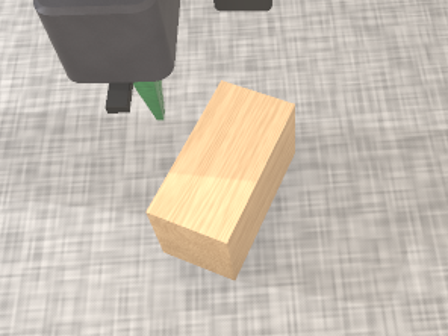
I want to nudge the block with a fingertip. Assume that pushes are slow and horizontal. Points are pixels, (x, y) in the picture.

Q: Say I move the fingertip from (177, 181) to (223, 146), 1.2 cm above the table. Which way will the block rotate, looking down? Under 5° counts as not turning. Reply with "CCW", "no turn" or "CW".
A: CW
